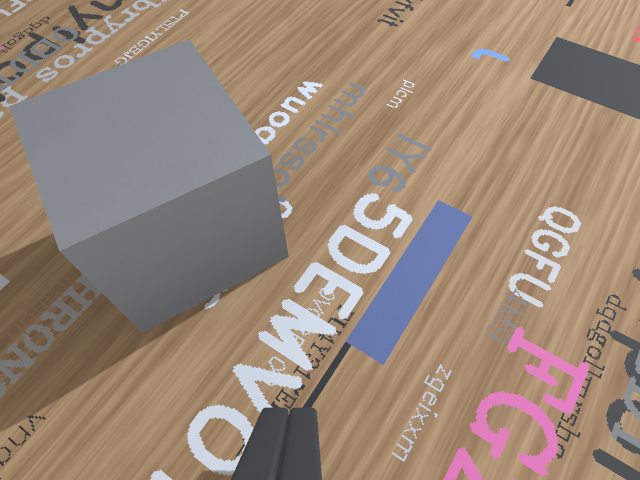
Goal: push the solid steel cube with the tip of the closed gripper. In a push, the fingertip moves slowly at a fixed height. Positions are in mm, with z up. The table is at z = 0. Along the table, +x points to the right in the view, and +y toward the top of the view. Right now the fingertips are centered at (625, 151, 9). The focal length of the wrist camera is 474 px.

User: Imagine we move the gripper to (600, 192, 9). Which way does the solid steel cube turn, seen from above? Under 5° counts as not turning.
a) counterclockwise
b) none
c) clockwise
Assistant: b
